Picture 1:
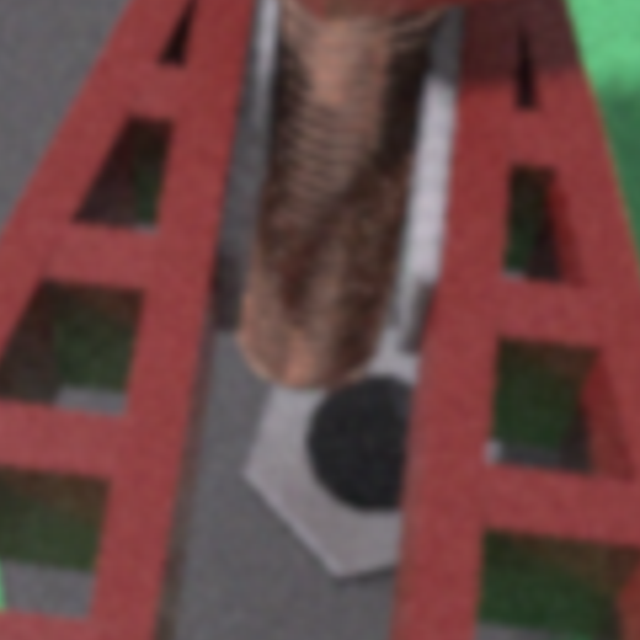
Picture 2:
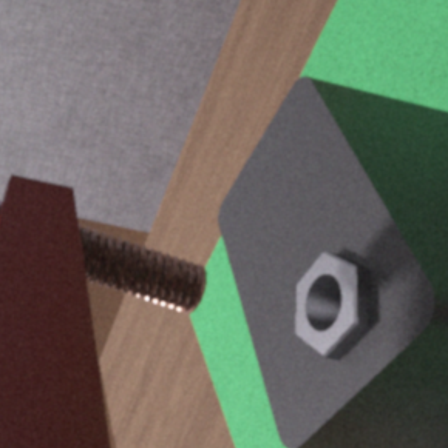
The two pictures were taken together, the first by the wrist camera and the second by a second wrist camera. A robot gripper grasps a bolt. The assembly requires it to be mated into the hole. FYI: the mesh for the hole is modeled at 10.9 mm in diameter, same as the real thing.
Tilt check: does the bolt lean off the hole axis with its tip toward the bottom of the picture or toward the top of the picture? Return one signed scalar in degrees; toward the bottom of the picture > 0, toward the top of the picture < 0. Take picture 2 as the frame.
7

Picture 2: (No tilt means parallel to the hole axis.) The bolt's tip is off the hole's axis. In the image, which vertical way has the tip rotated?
Down
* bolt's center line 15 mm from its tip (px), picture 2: (121, 265)
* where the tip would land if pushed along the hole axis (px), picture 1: (298, 430)
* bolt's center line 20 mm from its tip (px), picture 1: (332, 172)
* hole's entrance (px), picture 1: (377, 442)
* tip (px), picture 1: (309, 327)
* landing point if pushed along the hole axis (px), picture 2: (303, 311)
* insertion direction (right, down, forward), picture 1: [-0.04, 0.49, 0.87]
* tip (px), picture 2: (195, 290)
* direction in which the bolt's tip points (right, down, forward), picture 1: [-0.07, 0.59, 0.81]
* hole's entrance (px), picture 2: (322, 302)

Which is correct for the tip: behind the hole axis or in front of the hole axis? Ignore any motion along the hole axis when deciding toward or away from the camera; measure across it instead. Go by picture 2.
behind

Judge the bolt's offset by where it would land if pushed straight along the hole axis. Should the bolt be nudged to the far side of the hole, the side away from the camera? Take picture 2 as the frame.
No
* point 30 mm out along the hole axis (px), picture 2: (170, 271)
